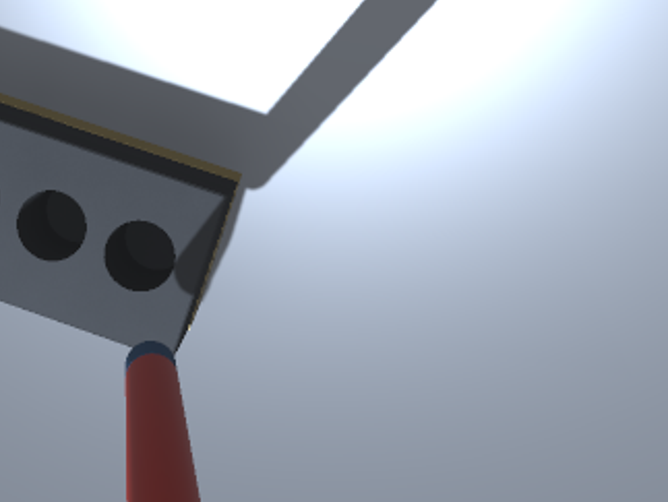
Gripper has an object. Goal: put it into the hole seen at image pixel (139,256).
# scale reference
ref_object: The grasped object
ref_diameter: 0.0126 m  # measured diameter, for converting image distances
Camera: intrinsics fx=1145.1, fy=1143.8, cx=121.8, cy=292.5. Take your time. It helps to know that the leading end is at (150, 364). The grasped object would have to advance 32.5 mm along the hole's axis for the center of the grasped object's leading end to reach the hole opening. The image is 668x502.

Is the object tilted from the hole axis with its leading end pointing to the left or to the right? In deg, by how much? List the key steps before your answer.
Leading end at (150, 364)
50 mm back along its center line: (156, 426)
If it were straight, that would be at (116, 423)
The difference has a component of 39.7 px to the right
At about 4.75 px/mm, that's 39.7 / 4.75 = 8.4 mm
Its tail end leans asin(8.4 / 50) = 10° that way, so its leading end points to the left
Answer: left, 10°
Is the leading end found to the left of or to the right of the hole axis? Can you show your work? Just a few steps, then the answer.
Leading end at (150, 364), hole at (139, 256)
Gap along the axis ≈ 32.5 mm
Pushed straight in, it lands at (167, 335)
Its miss has a component of 28.2 px to the right
Scale that way ≈ 3.58 px/mm
Offset = 28.2 / 3.58 = 7.9 mm
Answer: right
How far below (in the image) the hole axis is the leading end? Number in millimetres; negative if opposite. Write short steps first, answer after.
Leading end at (150, 364), hole at (139, 256)
Gap along the axis ≈ 32.5 mm
Pushed straight in, it lands at (167, 335)
Its miss has a component of 77.9 px toward the bottom of the picture
Scale that way ≈ 3.54 px/mm
Offset = 77.9 / 3.54 = 22.0 mm
Answer: +22.0
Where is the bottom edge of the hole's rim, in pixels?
(139, 291)
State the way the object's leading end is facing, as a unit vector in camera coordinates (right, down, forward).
[0.00, -0.20, 0.98]
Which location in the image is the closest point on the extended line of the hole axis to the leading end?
(119, 276)
